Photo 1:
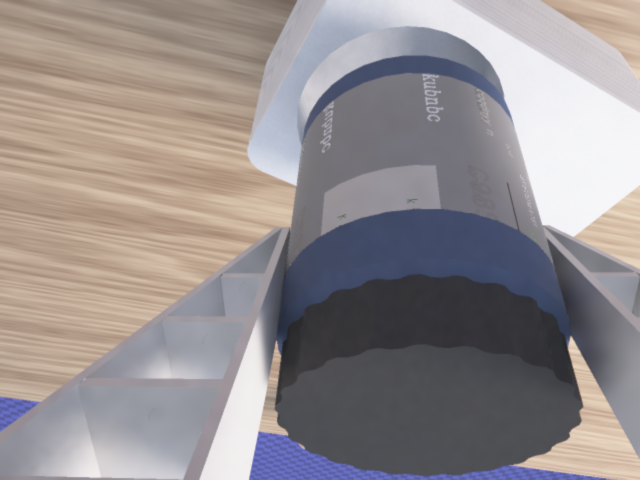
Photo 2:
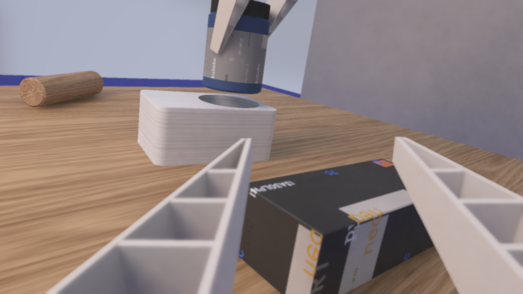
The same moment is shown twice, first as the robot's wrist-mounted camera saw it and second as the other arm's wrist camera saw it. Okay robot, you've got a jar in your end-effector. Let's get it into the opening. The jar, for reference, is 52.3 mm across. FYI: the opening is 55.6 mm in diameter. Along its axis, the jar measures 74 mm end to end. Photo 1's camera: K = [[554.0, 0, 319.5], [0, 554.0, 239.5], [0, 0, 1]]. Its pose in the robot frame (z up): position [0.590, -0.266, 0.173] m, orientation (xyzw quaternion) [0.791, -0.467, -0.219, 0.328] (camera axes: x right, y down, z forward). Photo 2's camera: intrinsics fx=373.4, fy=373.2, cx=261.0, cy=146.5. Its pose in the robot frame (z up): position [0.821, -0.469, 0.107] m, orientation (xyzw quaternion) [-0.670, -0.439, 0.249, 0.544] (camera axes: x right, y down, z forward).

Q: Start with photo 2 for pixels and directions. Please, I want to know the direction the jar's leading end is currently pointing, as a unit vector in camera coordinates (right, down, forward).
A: [-0.13, 0.96, 0.25]

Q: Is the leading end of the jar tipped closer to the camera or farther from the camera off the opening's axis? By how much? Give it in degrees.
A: 2 degrees closer

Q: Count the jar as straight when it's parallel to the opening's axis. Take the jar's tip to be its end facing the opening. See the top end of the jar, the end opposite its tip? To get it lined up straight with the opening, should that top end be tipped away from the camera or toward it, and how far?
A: Toward the camera, 2 degrees.

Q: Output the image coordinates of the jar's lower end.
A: (231, 89)

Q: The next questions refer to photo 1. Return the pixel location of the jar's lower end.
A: (405, 144)

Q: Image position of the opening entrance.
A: (399, 125)

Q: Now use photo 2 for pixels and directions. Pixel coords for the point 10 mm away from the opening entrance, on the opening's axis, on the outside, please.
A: (230, 90)

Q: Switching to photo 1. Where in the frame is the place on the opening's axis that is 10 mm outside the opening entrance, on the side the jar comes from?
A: (401, 147)

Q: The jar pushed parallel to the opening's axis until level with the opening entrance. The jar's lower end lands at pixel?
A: (402, 120)

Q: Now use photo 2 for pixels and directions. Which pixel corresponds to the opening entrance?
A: (229, 101)

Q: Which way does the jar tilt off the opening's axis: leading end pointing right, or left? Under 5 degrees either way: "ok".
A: ok

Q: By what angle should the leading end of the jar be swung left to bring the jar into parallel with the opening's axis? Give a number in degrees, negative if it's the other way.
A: 1

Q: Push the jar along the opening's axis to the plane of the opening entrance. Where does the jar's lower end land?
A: (230, 101)

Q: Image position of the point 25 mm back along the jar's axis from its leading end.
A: (234, 60)

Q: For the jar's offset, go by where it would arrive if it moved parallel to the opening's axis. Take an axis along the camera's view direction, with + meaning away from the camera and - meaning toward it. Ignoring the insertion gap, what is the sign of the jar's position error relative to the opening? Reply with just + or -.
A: -

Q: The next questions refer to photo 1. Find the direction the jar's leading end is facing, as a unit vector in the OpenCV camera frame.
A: [0.06, -0.74, 0.67]

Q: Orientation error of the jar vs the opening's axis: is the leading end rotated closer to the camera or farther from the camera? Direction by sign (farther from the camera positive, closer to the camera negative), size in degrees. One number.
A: -2

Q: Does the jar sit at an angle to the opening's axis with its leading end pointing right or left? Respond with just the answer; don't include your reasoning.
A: Right

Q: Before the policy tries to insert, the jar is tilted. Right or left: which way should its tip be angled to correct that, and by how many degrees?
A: Left, 2 degrees
